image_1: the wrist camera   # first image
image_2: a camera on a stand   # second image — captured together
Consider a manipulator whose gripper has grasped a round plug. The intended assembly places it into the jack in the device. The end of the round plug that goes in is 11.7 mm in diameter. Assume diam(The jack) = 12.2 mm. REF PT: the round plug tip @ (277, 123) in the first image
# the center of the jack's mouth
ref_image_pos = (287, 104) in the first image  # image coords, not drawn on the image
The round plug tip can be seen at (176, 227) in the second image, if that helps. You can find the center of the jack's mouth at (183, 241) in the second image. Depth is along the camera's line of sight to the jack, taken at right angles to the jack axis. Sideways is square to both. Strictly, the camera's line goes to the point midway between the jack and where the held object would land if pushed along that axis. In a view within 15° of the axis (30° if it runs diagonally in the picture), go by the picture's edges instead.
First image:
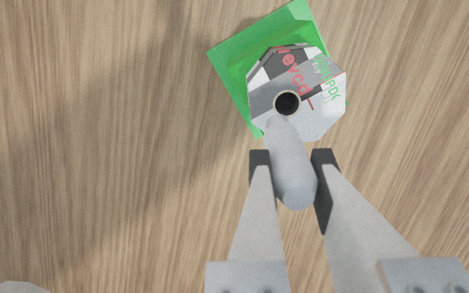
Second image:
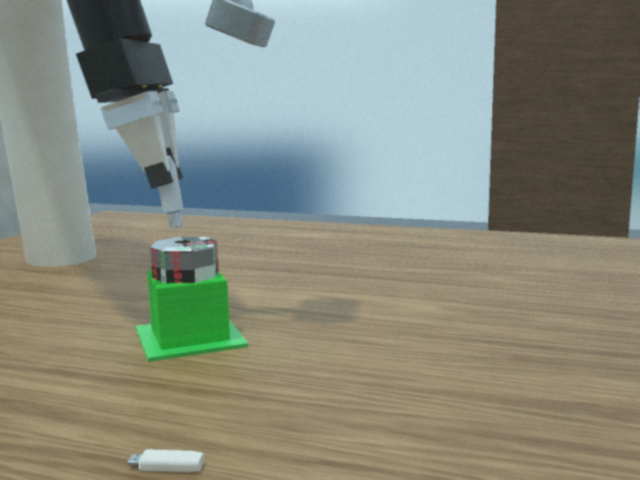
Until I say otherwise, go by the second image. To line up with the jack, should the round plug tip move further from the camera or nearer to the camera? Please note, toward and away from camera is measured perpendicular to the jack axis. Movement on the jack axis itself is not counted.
nearer
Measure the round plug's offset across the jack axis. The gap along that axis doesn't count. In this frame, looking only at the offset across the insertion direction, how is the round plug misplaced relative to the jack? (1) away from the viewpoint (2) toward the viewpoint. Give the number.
1
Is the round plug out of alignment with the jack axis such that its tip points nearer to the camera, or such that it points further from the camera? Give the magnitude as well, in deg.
nearer, 2°
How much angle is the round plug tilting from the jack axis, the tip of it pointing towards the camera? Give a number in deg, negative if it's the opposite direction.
2
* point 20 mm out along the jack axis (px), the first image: (294, 115)
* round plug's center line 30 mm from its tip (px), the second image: (169, 189)
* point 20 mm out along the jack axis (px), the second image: (181, 216)
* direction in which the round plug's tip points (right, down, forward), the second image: [0.14, 0.97, 0.20]
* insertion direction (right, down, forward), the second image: [0.02, 0.98, 0.22]
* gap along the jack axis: 10 mm
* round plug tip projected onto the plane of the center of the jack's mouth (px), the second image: (177, 240)
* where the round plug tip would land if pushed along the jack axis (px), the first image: (274, 117)
